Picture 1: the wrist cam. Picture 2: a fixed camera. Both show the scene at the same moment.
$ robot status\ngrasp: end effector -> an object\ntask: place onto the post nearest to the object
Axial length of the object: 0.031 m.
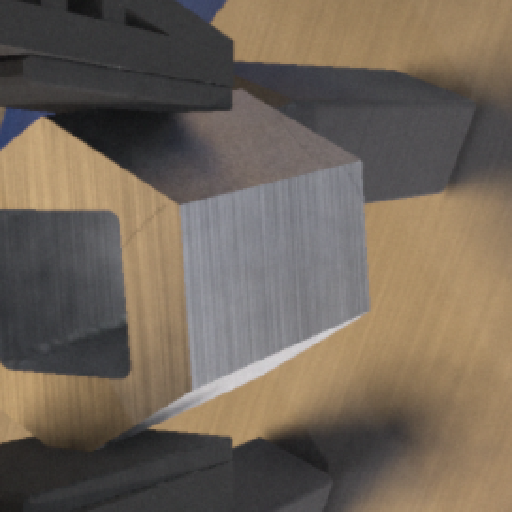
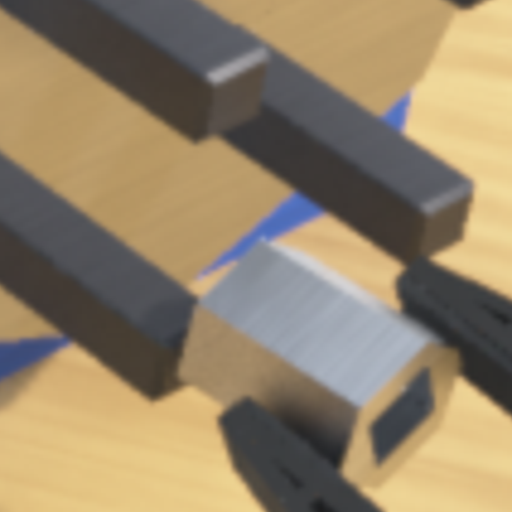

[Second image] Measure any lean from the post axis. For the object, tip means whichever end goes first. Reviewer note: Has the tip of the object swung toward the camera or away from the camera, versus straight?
The tip has swung 3° toward the camera.

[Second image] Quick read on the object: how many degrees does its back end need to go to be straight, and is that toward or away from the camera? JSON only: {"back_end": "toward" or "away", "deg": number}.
{"back_end": "toward", "deg": 3}

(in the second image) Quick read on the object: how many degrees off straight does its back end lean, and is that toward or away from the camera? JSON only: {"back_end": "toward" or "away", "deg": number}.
{"back_end": "away", "deg": 3}

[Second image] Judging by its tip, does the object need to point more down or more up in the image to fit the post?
up

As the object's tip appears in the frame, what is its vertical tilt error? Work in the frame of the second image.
Tip tilted down

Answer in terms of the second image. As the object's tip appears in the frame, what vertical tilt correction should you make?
Tip tilted up

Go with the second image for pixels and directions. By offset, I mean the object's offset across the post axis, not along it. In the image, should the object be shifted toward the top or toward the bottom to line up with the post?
Toward the bottom

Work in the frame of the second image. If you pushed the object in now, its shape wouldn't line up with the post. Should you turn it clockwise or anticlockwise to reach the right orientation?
Turn it clockwise.

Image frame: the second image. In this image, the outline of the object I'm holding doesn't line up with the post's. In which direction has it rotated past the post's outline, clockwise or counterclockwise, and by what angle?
Counterclockwise, 23°.

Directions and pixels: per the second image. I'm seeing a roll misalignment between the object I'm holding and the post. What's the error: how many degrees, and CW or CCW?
23° CCW
